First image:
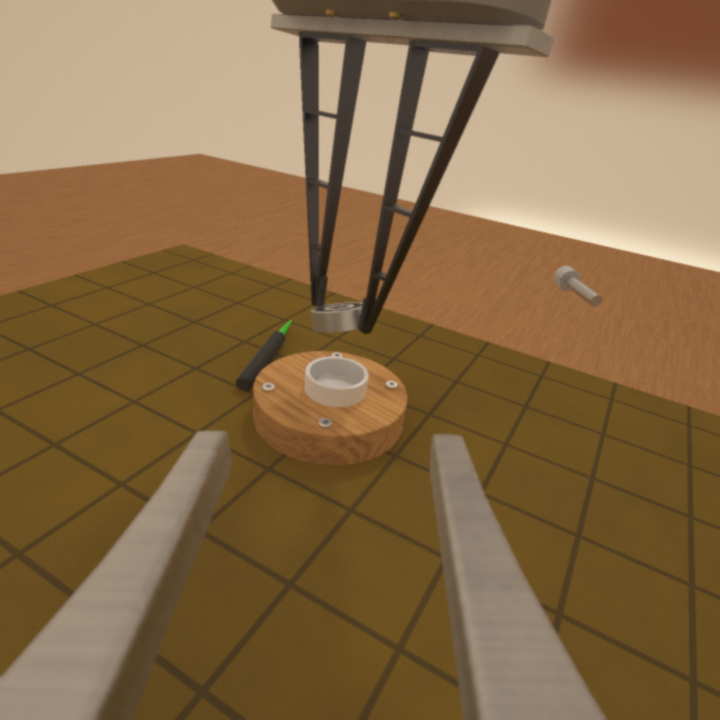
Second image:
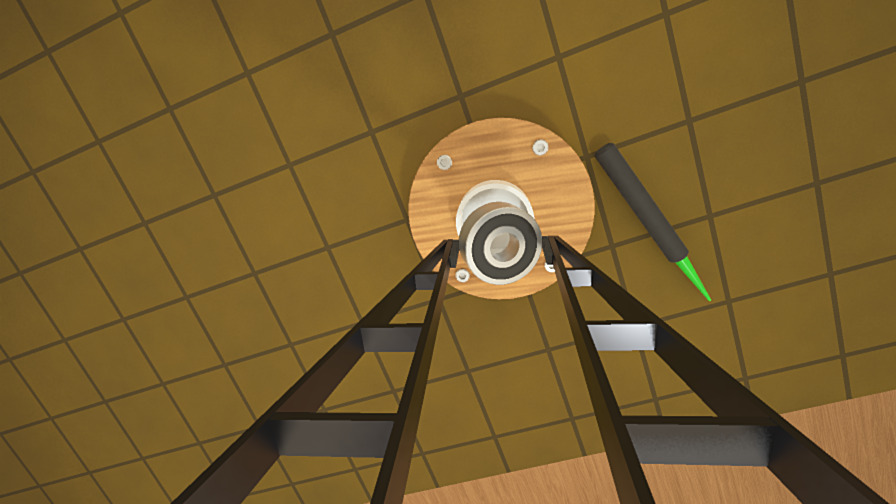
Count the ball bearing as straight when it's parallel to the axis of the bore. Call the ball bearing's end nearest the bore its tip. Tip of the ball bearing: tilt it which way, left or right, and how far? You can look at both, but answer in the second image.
19.0° to the right
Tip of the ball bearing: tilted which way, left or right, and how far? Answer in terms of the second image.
19.0° to the left
